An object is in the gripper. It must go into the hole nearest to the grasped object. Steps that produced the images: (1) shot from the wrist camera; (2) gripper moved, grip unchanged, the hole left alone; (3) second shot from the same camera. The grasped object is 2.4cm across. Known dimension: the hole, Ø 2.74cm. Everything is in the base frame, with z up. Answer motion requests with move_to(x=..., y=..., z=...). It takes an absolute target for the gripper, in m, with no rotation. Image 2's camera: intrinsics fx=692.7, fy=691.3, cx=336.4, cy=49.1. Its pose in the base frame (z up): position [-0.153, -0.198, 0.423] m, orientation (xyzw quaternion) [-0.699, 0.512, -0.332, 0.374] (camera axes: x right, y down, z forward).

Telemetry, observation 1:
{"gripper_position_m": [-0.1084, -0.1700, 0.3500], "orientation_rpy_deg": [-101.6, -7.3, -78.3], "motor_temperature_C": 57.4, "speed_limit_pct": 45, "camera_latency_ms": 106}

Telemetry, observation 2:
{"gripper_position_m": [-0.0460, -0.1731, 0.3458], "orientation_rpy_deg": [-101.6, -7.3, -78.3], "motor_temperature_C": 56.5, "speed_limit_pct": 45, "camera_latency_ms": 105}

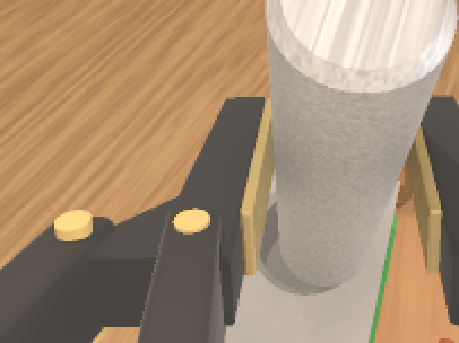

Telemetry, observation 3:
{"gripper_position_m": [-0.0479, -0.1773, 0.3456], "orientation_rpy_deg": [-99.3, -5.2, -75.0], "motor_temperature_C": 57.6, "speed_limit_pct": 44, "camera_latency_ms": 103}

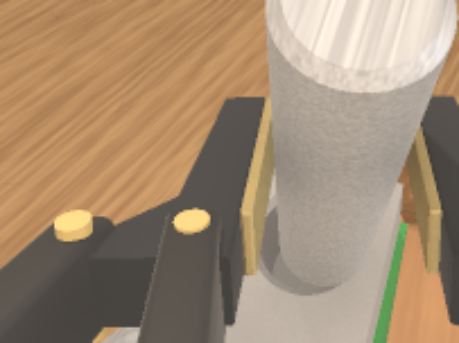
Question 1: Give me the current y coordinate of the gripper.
-0.1773
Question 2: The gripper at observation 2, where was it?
[-0.0460, -0.1731, 0.3458]
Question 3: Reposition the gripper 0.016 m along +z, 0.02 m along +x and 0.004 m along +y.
move_to(x=-0.0279, y=-0.1733, z=0.3616)
